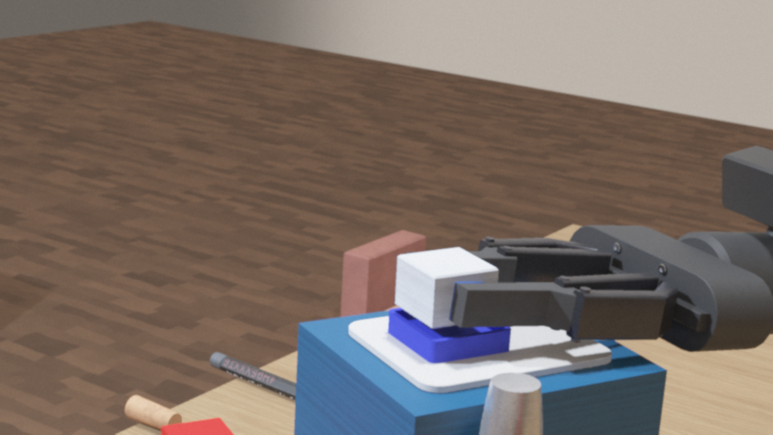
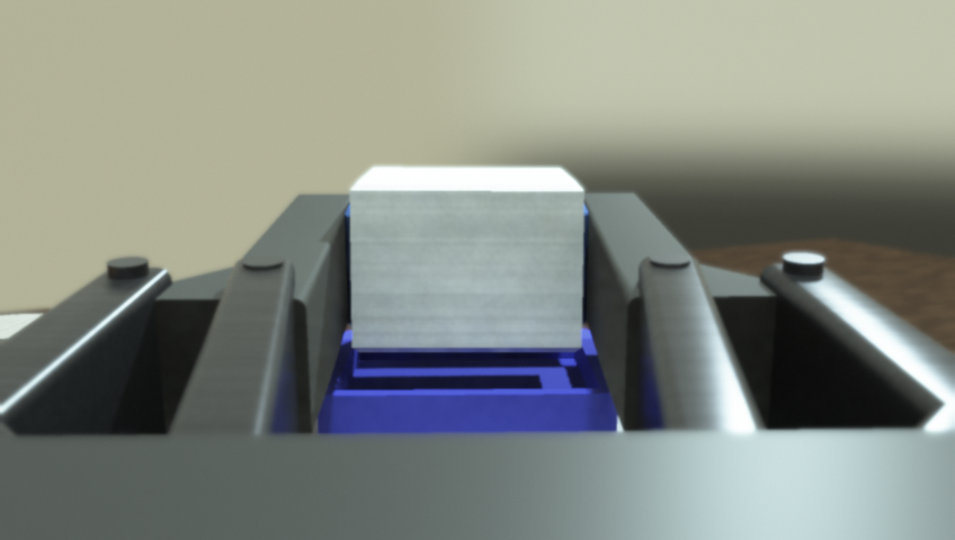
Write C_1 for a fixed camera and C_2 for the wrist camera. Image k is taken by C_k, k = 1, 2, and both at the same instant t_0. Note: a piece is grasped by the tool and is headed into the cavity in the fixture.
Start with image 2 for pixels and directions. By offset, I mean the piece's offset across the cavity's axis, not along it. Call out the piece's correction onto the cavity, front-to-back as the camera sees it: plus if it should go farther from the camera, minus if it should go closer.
-2.9 mm
